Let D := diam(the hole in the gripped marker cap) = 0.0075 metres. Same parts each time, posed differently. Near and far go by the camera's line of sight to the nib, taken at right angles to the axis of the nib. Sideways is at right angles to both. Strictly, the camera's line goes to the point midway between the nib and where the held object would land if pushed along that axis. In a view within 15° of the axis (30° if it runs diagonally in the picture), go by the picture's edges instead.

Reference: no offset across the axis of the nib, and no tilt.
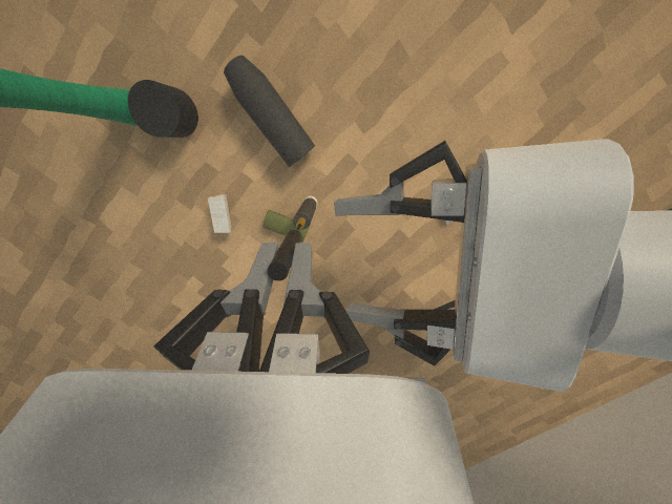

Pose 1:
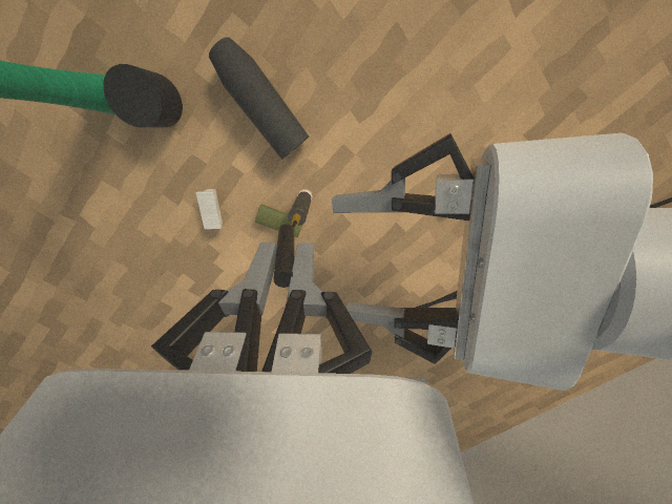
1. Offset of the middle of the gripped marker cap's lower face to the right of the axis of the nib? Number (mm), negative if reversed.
-3
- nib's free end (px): (293, 226)
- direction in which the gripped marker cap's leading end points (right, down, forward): [-0.13, -0.56, 0.82]
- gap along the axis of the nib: 10 mm

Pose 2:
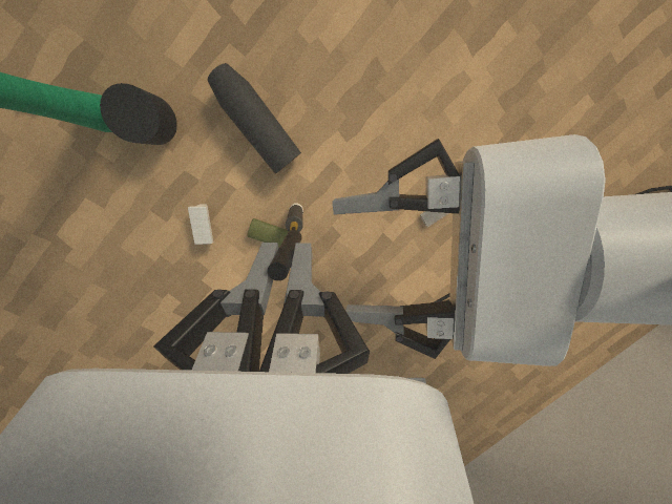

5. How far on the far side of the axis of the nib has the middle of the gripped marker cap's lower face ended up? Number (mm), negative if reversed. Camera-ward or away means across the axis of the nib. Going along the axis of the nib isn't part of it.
0

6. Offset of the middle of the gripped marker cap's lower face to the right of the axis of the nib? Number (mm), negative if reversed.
1
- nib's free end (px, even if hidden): (293, 231)
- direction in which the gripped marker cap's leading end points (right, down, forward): [0.02, -0.40, 0.92]

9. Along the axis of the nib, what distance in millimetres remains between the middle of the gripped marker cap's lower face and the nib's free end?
Hard to tell at this size: roughly 0 to 18 mm. A closer look would settle it.

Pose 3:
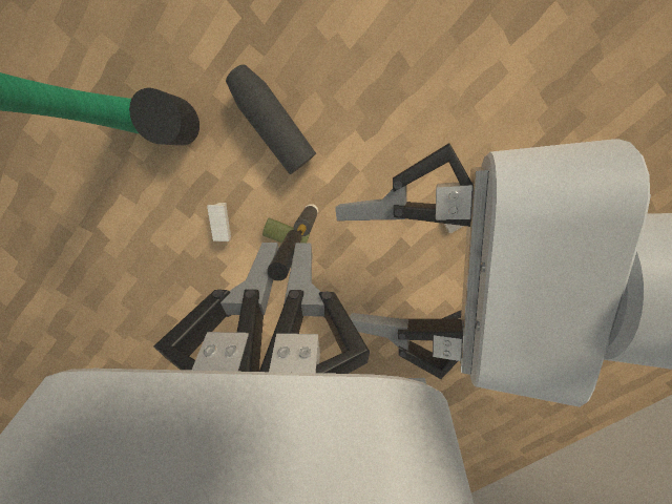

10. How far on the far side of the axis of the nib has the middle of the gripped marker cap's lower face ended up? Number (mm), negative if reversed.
-1

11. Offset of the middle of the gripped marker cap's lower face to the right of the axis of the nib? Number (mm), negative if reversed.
-2
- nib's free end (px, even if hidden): (298, 235)
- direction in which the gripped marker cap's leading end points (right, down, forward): [0.02, -0.40, 0.92]
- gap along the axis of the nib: 12 mm

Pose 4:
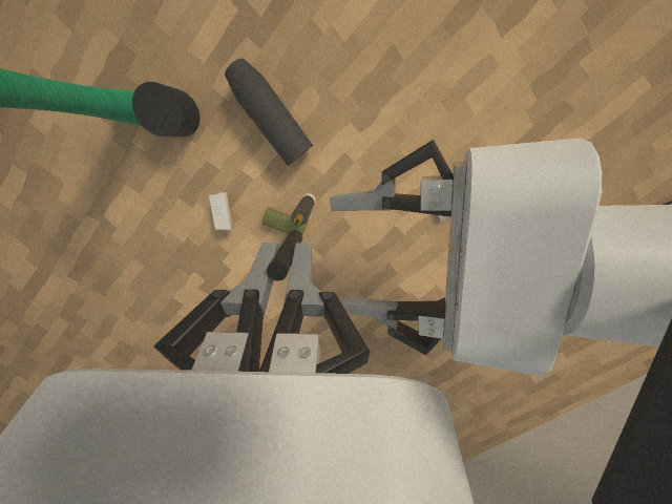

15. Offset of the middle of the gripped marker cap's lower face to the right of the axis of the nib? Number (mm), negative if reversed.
4
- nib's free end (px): (296, 224)
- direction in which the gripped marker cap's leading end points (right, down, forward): [0.04, -0.40, 0.92]
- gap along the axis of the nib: 27 mm

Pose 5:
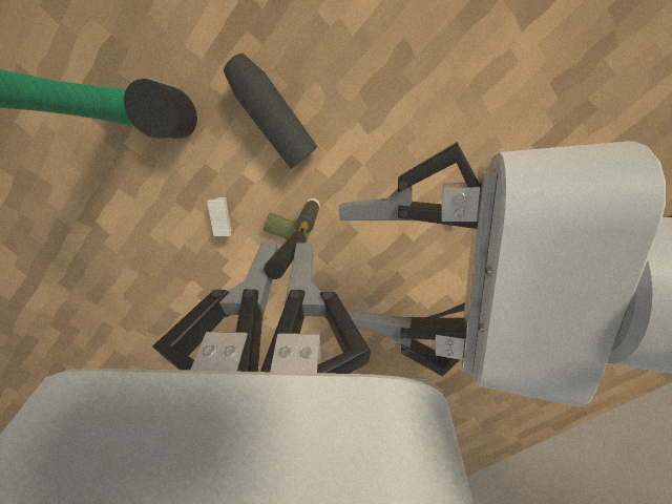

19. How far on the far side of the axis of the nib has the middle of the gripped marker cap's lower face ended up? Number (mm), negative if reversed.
0
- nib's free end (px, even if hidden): (300, 233)
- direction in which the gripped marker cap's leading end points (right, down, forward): [0.11, -0.36, 0.93]
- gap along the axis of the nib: 10 mm

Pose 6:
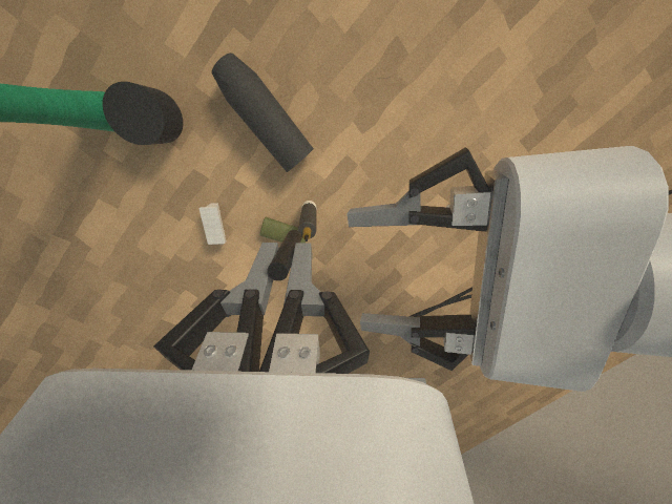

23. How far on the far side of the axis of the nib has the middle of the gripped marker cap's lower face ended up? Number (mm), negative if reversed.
-3

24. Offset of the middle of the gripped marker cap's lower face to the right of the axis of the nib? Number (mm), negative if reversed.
-8
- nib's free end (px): (306, 240)
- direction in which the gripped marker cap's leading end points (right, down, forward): [0.02, -0.40, 0.92]
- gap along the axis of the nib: 4 mm
